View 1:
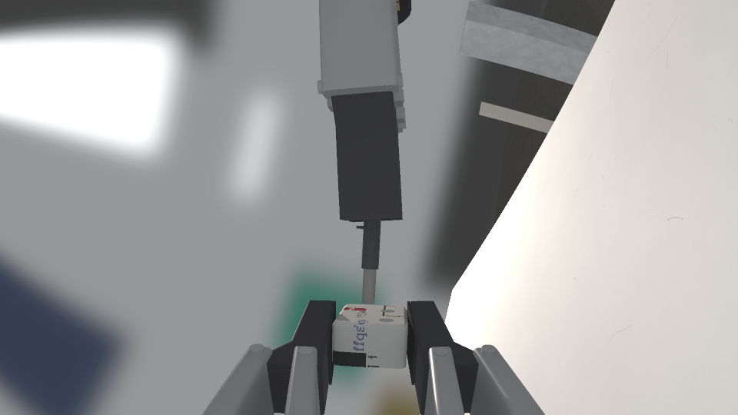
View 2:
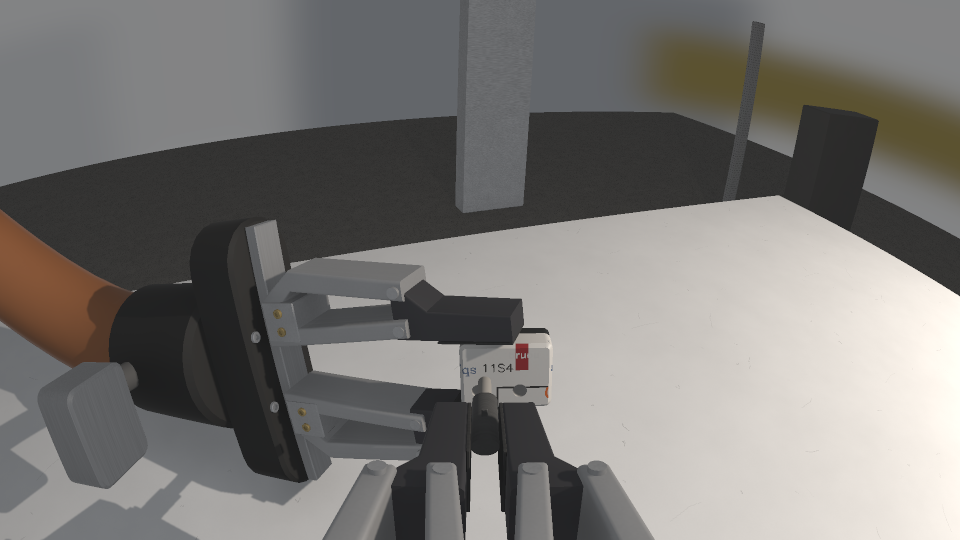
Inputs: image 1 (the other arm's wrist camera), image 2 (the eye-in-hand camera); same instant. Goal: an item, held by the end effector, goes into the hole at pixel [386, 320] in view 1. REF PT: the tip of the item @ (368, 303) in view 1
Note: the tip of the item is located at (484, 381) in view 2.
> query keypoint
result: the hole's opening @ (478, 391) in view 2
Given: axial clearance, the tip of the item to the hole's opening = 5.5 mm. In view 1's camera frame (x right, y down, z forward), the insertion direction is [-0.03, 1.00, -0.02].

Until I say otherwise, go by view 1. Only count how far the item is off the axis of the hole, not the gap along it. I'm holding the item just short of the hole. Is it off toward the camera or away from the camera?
It's off away from the camera.
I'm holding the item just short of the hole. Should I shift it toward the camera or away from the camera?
I should shift it toward the camera.
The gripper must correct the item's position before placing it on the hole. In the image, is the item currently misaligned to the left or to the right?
To the left
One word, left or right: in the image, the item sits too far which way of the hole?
left
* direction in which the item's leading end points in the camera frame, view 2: [0.00, -0.30, 0.95]
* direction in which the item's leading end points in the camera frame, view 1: [-0.05, 1.00, -0.04]
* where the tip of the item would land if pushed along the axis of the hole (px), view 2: (484, 374)
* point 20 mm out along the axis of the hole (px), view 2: (477, 419)
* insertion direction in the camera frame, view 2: [0.02, -0.28, 0.96]
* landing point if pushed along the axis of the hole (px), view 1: (367, 317)
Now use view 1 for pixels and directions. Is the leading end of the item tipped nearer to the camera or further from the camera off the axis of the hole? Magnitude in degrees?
nearer, 1 degree
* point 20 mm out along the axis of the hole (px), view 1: (388, 265)
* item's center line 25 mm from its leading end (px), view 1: (371, 234)
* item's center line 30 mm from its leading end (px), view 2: (485, 428)
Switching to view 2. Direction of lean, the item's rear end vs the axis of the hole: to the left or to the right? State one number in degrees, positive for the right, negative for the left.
1
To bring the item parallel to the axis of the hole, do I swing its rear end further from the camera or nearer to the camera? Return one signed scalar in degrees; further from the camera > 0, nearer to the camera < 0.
-1
